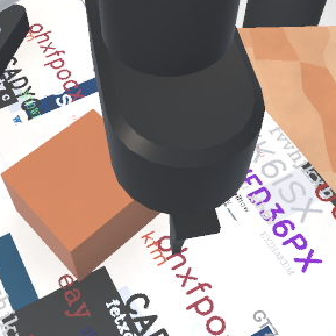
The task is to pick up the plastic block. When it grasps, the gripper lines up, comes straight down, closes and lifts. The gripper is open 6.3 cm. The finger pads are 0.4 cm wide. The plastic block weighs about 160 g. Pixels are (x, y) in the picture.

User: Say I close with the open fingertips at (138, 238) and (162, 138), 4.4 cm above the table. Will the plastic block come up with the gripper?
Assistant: No
